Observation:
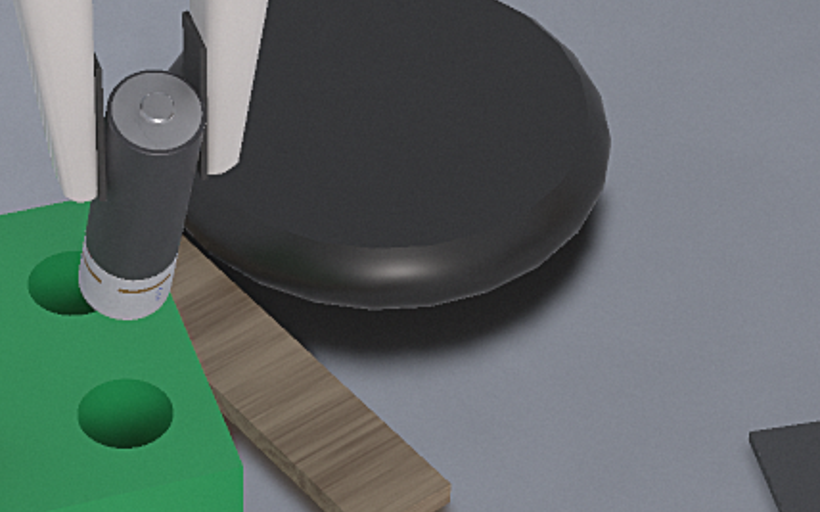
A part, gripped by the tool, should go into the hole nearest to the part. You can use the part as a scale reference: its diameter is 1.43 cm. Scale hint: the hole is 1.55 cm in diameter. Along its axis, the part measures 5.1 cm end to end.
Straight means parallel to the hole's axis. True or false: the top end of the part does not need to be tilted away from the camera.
False

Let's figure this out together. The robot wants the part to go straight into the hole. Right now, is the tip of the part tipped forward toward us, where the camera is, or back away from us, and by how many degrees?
Back away from us, 17 degrees.

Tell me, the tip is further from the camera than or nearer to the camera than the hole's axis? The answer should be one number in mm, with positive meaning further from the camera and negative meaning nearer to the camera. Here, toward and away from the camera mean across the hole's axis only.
-3.6

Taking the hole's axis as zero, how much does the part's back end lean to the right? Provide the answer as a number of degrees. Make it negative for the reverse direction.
6

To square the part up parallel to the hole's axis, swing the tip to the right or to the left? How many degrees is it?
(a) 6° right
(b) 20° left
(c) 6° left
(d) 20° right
a

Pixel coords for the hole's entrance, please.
[125, 413]

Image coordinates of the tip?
[124, 279]

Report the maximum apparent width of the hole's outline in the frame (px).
96 px

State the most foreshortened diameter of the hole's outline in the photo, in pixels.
69 px

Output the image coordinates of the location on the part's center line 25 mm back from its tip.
[140, 198]

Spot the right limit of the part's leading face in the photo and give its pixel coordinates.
[170, 280]

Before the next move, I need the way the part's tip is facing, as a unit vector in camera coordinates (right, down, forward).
[-0.13, 0.53, 0.84]

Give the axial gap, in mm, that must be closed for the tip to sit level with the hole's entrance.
33.2 mm

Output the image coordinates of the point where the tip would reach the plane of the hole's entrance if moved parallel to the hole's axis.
[128, 429]

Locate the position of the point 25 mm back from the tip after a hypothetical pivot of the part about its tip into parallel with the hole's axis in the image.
[121, 159]

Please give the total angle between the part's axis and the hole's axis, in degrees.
18°
